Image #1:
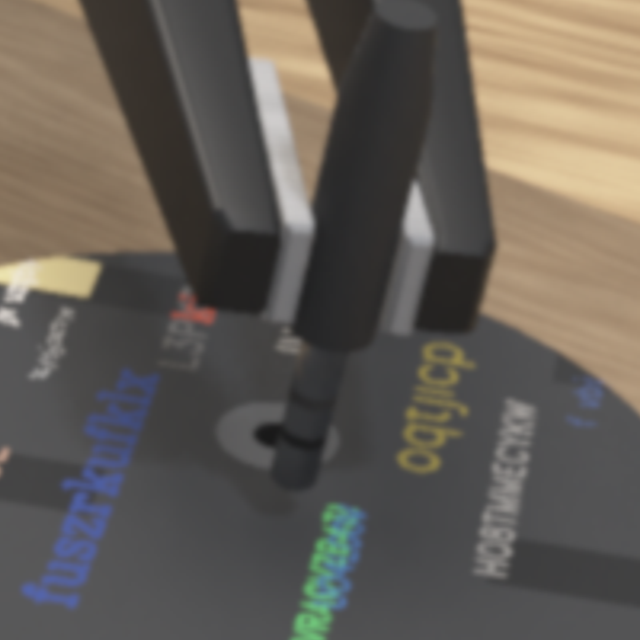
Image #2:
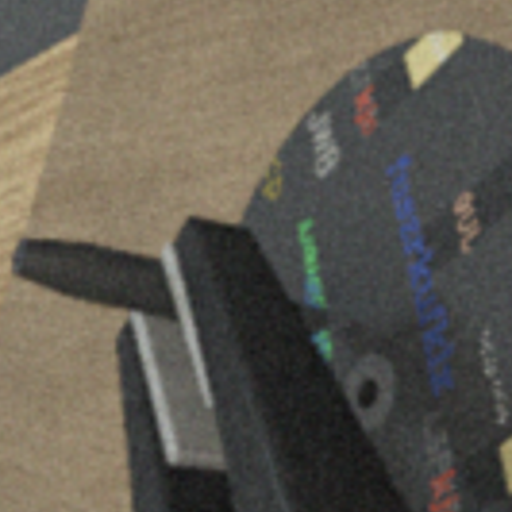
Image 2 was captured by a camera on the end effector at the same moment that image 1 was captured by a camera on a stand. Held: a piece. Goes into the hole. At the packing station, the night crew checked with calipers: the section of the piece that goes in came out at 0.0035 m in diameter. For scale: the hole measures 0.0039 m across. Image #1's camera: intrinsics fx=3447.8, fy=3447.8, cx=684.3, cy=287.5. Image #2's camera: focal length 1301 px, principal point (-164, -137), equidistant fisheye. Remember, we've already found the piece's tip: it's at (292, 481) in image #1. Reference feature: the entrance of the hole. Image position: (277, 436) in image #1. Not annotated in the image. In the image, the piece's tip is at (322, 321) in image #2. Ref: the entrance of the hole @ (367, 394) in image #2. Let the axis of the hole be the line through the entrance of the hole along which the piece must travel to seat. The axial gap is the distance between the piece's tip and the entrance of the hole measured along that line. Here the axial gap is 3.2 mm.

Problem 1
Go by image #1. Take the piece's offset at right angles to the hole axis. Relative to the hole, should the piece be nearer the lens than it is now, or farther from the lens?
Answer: Farther
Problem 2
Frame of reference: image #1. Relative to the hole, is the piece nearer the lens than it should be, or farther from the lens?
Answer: Nearer
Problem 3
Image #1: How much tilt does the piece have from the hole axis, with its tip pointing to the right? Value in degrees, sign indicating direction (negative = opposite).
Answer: -5
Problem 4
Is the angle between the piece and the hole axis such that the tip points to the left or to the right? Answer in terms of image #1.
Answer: Left
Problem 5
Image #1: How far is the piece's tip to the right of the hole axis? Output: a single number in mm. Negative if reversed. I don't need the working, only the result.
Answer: 1.5
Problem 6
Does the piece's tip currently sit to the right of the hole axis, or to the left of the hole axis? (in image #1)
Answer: Right
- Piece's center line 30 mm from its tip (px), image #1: (376, 136)
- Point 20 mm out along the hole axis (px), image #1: (306, 211)
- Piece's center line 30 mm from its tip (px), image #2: (99, 274)
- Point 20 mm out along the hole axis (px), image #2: (230, 363)
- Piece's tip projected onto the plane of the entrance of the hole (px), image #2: (342, 326)
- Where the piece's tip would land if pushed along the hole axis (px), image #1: (287, 517)
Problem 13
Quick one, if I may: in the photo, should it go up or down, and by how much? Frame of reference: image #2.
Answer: Down, 7.2 mm
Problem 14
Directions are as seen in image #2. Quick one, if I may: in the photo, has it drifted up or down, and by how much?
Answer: Up, 7.2 mm
